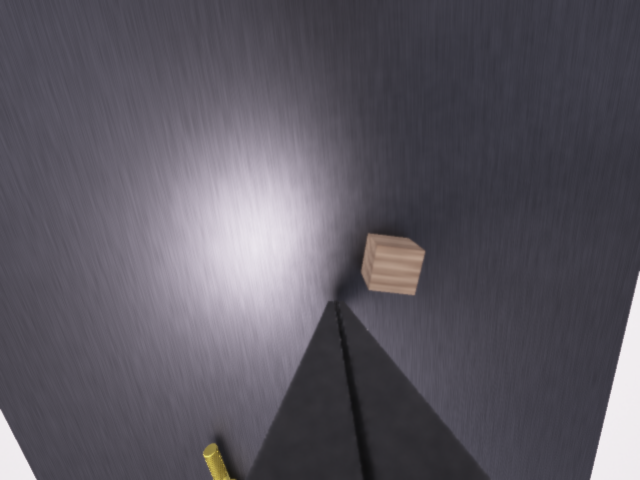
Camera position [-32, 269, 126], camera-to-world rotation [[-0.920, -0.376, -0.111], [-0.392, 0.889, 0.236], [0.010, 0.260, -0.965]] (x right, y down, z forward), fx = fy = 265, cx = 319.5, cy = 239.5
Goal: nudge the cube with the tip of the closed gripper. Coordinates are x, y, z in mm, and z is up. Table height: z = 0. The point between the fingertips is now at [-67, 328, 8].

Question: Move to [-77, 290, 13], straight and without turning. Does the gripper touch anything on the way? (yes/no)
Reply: yes

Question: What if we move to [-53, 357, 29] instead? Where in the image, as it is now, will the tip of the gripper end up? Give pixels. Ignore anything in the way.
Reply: [284, 377]

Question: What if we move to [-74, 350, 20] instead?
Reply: [332, 366]
